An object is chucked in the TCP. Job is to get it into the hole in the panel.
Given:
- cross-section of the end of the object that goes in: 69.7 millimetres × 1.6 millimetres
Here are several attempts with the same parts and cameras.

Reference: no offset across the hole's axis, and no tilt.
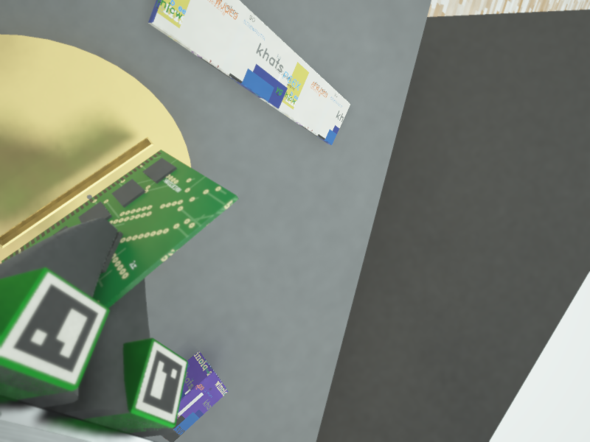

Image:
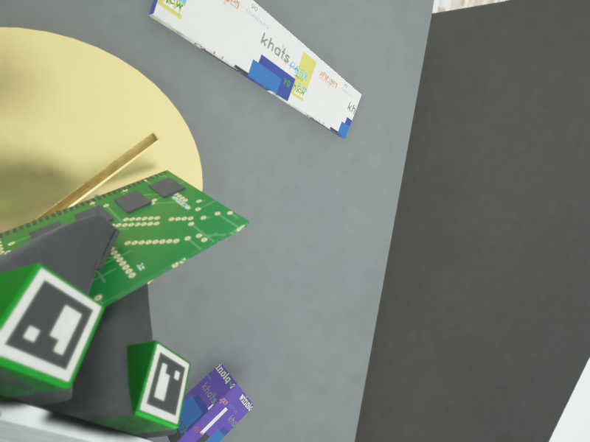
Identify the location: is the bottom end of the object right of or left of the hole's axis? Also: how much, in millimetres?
Left, 3.0 mm

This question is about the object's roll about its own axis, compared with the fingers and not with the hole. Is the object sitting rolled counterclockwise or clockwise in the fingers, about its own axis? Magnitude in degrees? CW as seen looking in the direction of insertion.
Clockwise, 17°

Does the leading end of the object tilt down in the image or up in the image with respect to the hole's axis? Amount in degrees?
Up, 6°

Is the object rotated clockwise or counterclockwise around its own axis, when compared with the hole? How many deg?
Clockwise, 19°

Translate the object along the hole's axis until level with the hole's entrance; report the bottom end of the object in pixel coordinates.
[81, 197]

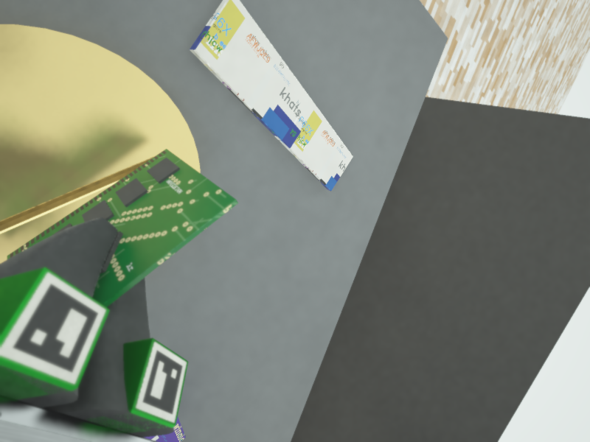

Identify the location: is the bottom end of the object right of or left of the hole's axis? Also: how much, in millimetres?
Right, 0.2 mm

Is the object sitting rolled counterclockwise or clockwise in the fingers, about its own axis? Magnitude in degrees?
0°

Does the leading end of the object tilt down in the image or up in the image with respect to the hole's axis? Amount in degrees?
Up, 1°

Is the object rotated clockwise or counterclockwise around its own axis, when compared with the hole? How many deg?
Counterclockwise, 13°

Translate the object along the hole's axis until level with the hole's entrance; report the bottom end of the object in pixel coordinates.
[88, 191]
